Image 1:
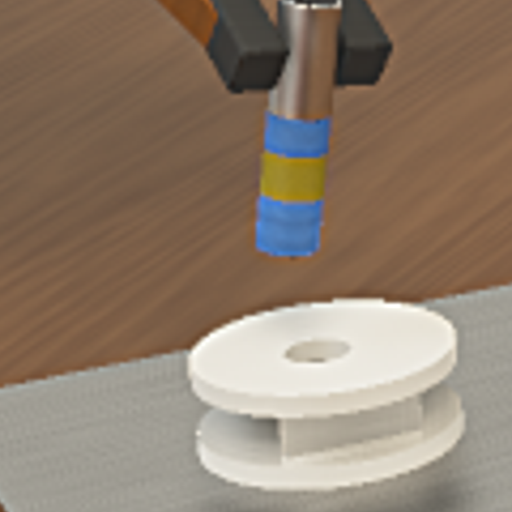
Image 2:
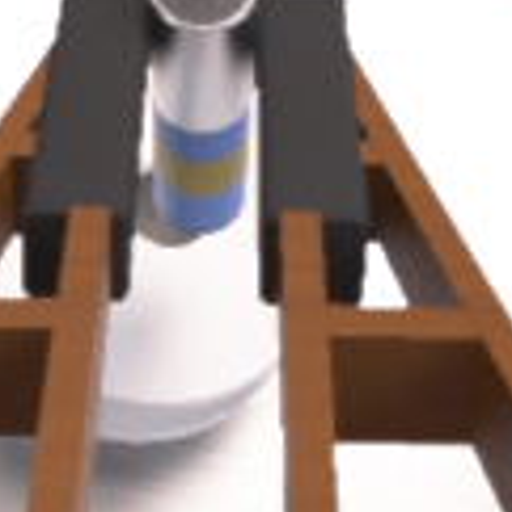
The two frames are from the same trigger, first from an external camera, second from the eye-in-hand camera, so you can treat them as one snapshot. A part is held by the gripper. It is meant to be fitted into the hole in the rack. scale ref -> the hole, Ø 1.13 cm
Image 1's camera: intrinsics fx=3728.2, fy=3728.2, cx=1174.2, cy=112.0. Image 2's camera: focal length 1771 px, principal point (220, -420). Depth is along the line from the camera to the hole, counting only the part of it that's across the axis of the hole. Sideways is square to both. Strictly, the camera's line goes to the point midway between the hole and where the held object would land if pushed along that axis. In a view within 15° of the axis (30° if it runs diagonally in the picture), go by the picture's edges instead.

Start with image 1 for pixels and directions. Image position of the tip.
(286, 248)
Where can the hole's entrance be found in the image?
(317, 351)
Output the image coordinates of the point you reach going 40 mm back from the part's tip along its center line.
(308, 20)
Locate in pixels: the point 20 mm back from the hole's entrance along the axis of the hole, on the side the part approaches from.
(306, 239)
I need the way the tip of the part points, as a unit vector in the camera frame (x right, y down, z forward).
[-0.15, 0.96, 0.25]
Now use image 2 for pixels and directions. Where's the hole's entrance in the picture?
(169, 201)
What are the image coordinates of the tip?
(200, 192)
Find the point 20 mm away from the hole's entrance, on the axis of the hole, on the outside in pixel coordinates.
(196, 136)
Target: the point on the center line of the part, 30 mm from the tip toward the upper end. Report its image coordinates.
(202, 55)
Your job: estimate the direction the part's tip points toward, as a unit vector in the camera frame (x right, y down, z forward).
[-0.01, 0.70, 0.71]
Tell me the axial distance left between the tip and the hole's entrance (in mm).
17 mm
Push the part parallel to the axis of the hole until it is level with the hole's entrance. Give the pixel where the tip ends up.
(176, 246)
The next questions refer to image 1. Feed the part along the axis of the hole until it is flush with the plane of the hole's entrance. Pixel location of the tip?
(296, 344)
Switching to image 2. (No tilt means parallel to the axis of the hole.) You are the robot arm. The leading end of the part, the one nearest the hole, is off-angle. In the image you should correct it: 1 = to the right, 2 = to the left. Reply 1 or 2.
2
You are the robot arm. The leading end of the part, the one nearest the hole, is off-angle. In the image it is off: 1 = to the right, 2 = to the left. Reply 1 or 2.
1
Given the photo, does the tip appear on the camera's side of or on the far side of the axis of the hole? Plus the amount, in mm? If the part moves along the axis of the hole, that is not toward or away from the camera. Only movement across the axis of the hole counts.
camera's side, 5 mm
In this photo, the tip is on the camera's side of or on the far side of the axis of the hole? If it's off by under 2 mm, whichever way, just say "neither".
camera's side
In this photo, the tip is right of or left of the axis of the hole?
right
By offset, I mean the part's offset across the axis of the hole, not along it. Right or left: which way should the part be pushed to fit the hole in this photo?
It should be pushed to the left.
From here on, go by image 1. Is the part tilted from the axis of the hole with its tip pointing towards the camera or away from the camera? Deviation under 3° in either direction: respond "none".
none
